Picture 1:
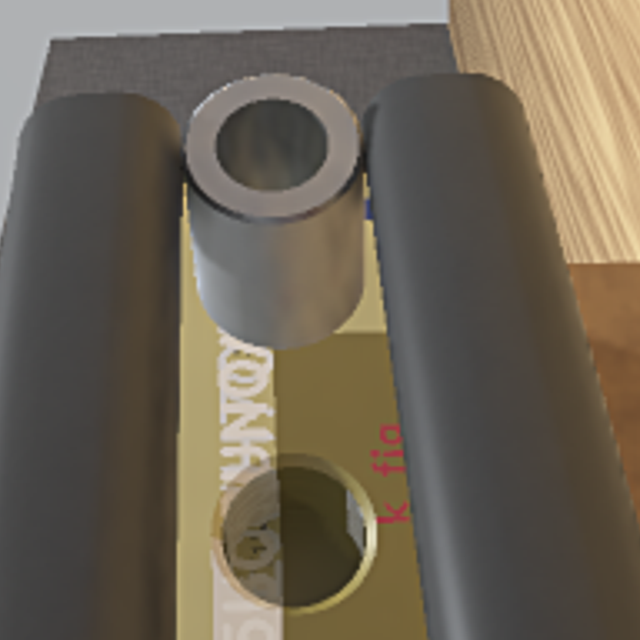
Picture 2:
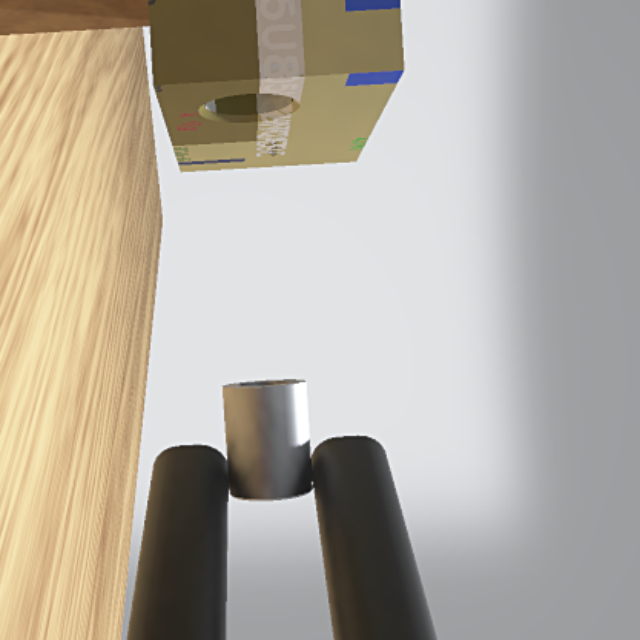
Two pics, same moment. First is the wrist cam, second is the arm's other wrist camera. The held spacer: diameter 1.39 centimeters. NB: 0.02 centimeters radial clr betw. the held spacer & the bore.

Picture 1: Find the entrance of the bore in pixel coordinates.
(293, 531)
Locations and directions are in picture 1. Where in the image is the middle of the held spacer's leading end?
(280, 274)
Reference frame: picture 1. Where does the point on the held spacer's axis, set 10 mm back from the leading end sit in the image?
(276, 205)
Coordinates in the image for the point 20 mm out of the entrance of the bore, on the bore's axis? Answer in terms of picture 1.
(288, 447)
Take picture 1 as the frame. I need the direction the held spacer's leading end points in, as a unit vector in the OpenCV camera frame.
[0.06, 0.67, 0.74]
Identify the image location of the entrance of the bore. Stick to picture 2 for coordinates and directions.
(249, 108)
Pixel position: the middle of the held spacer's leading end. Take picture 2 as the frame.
(264, 383)
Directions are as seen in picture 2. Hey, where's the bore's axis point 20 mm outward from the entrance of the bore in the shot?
(256, 233)
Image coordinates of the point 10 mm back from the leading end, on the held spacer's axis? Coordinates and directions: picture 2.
(268, 443)
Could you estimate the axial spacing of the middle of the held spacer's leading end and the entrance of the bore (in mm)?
43.9
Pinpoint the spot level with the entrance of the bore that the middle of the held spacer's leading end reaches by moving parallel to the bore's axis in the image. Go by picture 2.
(248, 116)
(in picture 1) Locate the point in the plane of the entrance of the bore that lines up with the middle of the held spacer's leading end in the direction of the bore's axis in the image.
(293, 488)
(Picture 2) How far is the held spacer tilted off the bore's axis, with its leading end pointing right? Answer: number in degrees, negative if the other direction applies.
0
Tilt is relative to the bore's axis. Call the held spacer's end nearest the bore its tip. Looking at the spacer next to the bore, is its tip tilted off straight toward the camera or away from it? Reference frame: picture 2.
Its tip is tilted off toward the camera.
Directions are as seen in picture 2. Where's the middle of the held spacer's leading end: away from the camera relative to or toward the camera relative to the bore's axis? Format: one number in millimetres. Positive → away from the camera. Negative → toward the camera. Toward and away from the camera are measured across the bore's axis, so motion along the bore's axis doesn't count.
4.4
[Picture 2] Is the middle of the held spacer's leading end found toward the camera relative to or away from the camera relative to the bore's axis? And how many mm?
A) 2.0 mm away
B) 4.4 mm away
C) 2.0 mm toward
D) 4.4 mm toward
B
